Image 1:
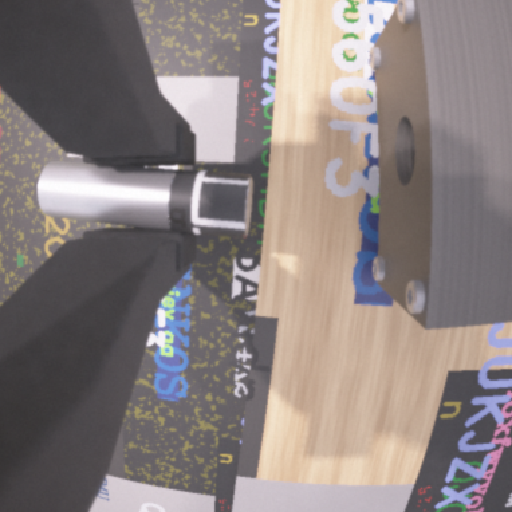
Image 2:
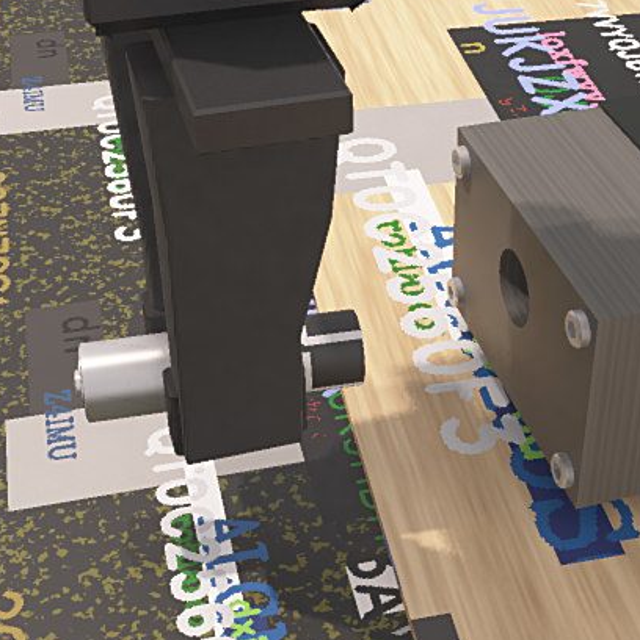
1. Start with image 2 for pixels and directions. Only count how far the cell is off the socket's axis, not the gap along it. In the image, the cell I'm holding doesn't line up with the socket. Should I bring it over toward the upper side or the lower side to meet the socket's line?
upper

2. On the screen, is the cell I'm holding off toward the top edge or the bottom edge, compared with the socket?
bottom

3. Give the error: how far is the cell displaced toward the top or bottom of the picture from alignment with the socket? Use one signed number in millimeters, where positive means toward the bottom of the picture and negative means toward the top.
+5.7 mm

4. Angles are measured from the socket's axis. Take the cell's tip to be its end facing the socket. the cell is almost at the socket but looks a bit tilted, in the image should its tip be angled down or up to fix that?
its tip should be angled up.

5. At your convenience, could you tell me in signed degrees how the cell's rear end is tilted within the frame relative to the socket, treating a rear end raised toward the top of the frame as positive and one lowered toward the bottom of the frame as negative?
+3°

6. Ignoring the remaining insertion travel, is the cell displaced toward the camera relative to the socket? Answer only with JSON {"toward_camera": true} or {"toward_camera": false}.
{"toward_camera": true}

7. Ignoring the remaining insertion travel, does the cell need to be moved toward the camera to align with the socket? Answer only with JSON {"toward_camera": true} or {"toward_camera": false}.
{"toward_camera": false}

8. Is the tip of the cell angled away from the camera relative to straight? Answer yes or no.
no
